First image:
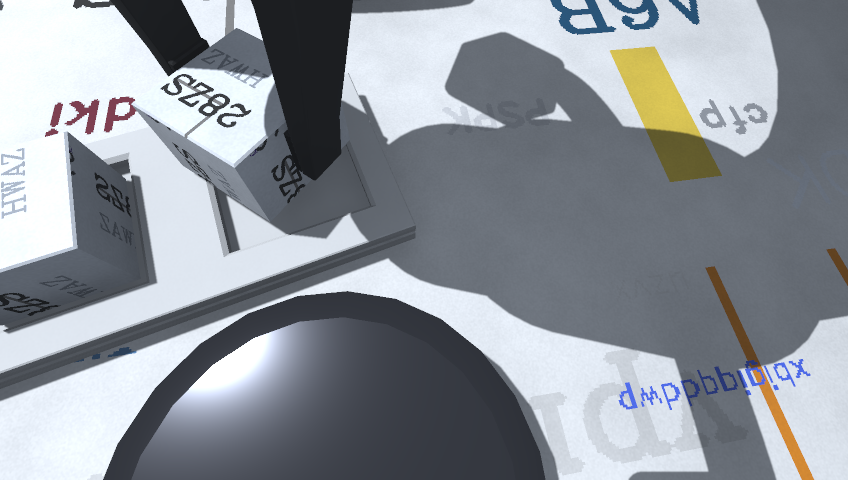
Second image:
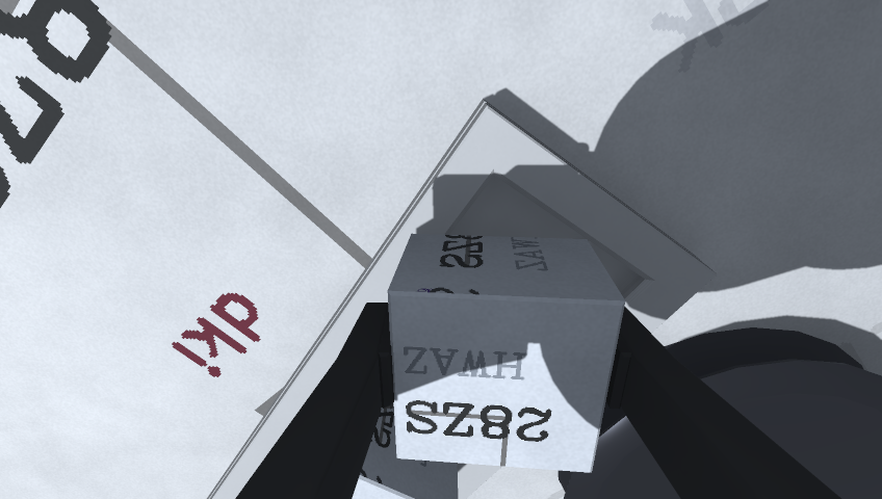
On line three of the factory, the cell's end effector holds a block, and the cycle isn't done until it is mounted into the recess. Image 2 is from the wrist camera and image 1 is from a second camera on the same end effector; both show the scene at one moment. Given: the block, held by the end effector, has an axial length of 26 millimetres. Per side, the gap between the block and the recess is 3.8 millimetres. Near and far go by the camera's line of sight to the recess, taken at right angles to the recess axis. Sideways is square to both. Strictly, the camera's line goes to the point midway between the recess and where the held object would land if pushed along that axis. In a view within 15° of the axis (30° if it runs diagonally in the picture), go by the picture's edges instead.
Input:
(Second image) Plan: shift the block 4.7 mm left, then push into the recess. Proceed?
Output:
No. That move goes the wrong way. Tilt the block's tail end 4 deg right and 4 deg farther from the camera, pivoting on its leading end. Turn it 34 deg clockwise, as seen from its tail end. Move the block 4.7 mm right. Then push it straight in.
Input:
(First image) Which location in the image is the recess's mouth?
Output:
(282, 168)
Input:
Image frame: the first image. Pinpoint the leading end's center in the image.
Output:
(268, 153)
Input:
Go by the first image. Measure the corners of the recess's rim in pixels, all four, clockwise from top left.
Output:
(199, 135), (328, 99), (370, 203), (227, 251)
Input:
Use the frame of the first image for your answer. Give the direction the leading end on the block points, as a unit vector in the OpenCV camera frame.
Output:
[-0.01, 0.48, 0.88]
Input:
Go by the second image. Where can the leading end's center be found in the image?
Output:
(493, 310)
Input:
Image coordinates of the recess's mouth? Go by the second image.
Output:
(512, 302)
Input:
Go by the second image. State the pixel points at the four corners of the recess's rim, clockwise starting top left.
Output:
(495, 177), (647, 282), (525, 398), (384, 322)
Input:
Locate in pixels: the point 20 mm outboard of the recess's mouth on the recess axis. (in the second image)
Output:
(527, 360)
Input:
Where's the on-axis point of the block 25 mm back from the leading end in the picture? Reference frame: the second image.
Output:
(497, 385)
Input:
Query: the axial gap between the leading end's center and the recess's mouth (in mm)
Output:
3.8 mm
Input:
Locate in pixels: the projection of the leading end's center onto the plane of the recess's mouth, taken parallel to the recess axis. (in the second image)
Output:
(491, 300)
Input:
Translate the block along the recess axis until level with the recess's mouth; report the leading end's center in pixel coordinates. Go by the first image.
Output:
(272, 160)
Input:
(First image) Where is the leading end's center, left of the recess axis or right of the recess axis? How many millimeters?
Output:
left, 1.7 mm
